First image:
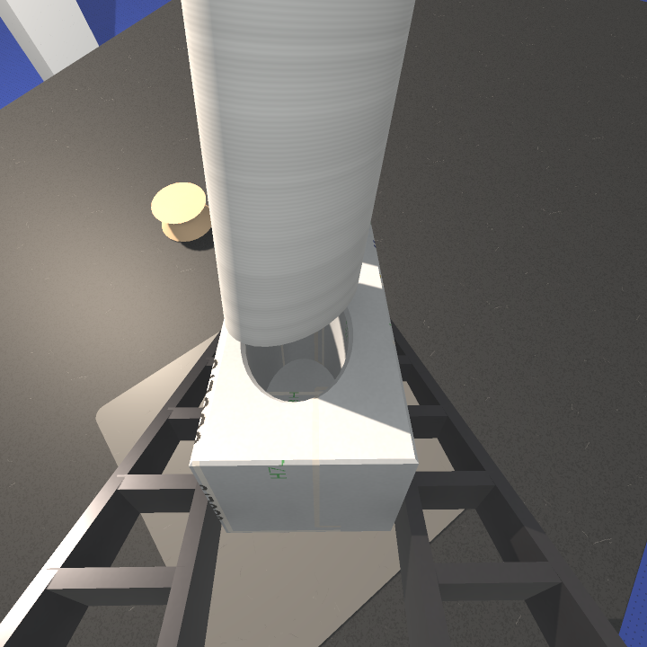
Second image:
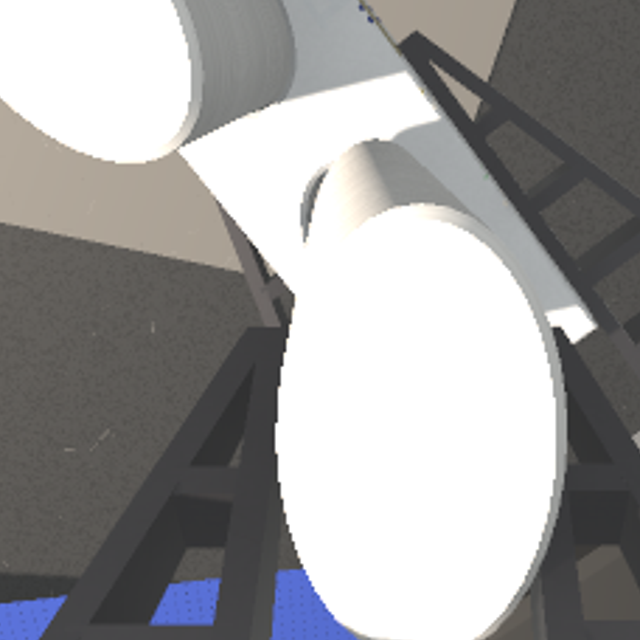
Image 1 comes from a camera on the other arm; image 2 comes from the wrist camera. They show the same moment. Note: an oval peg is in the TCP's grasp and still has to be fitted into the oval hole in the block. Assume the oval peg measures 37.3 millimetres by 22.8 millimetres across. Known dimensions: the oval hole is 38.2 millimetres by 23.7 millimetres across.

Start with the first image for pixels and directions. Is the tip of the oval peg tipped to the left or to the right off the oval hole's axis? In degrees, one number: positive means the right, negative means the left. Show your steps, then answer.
Tip at [296, 295]
30 mm back along its center line: [303, 161]
If it were straight, that would be at [288, 160]
The difference has a component of 15.3 px to the right
At about 5.98 px/mm, that's 15.3 / 5.98 = 2.6 mm
Its tail end leans asin(2.6 / 30) = 5° that way, so its tip points to the left
So: -5
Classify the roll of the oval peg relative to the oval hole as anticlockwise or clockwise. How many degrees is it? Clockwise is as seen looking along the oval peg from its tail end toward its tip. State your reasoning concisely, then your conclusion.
Across its tip, its midline runs from [262, 276] to [333, 317]
Matched to the oval hole, that would run from [250, 293] to [341, 298]
So it's rolled about 37° clockwise
So: 37° clockwise
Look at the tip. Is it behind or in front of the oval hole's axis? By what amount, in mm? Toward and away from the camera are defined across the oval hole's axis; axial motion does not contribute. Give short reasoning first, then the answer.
Tip at [296, 295], oval hole at [297, 329]
Gap along the axis ≈ 6.9 mm
Pushed straight in, it lands at [297, 318]
Its miss has a component of 10.9 px away from the viewer
Scale that way ≈ 3.03 px/mm
Offset = 10.9 / 3.03 = 3.6 mm
So: 3.6 mm behind
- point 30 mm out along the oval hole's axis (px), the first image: [289, 208]
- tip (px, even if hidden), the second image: [377, 250]
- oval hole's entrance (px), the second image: [392, 259]
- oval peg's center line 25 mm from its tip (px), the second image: [382, 273]
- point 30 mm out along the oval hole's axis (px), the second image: [386, 297]
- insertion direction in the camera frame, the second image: [-0.01, -0.29, 0.96]
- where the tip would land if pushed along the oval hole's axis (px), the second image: [379, 243]
